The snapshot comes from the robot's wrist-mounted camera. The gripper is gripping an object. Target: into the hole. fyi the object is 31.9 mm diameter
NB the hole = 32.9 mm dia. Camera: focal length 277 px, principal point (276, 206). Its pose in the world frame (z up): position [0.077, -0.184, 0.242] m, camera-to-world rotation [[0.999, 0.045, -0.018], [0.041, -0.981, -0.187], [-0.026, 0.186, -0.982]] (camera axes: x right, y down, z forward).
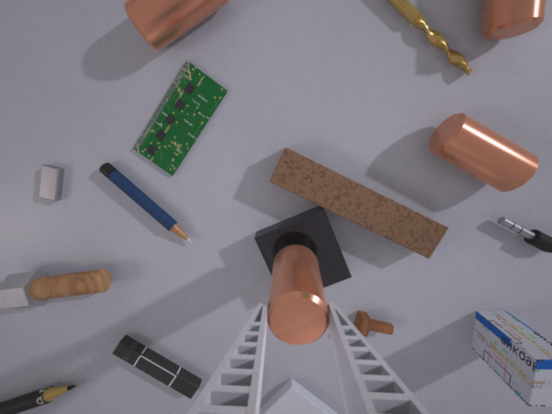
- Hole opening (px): (294, 253)
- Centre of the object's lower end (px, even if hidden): (295, 264)
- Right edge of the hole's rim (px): (315, 251)
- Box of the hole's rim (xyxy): [273, 232, 315, 273]
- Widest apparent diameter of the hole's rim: 43 px
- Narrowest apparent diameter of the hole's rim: 40 px
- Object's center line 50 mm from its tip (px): (297, 305)
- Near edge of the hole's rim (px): (292, 233)
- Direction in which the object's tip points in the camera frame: [0.05, -0.26, 0.97]
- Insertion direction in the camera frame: [0.03, -0.19, 0.98]
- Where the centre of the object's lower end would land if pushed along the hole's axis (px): (294, 257)
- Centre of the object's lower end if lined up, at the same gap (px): (295, 259)
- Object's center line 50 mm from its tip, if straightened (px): (299, 299)
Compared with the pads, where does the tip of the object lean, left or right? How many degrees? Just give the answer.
Right, 1 degree
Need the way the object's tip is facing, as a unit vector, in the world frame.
[0.02, 0.07, -1.00]
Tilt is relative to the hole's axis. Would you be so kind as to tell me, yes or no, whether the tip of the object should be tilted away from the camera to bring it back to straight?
Yes
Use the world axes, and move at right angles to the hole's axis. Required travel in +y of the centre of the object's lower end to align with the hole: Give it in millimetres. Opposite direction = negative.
+3.1
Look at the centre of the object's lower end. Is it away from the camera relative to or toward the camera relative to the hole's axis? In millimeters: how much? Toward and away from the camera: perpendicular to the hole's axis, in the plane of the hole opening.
Away, 3.2 mm
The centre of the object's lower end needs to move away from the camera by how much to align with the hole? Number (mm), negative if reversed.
-3.2
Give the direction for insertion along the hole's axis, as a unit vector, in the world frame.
[0.00, 0.00, -1.00]
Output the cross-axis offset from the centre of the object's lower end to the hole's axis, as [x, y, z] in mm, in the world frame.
[-0.4, 3.1, 0.0]
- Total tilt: 4 degrees
